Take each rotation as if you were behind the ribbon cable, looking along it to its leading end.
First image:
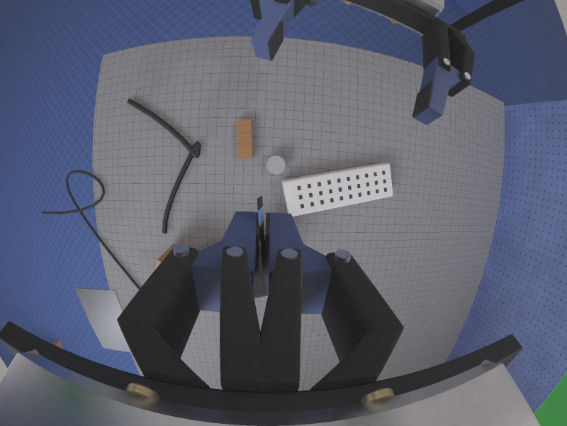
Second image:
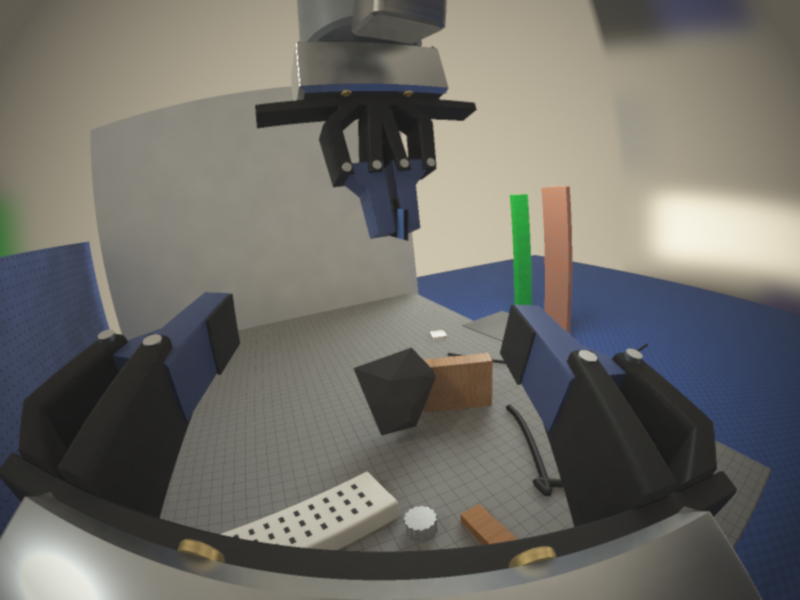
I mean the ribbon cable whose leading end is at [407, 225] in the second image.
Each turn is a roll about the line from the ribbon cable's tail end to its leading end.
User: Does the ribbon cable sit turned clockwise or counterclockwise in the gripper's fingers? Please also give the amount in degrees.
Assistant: counterclockwise, 4°
